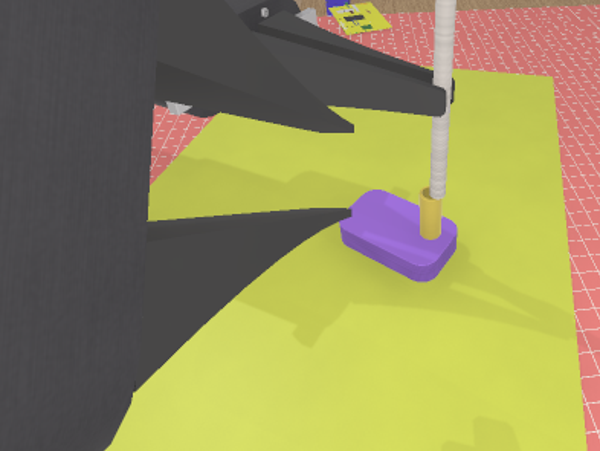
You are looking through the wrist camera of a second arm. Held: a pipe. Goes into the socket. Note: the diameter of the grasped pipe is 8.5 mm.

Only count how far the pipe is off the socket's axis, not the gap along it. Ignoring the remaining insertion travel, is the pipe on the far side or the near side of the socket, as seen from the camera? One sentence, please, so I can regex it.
It is on the near side.

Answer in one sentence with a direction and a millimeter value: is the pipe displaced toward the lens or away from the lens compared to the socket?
It is displaced 2.3 mm toward the lens.

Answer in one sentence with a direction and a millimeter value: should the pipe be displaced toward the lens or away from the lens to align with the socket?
It should be displaced 2.3 mm away from the lens.

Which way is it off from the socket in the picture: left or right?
Right

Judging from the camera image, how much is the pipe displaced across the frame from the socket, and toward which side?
3.6 mm toward the right

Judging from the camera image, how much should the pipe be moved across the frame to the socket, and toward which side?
3.6 mm toward the left
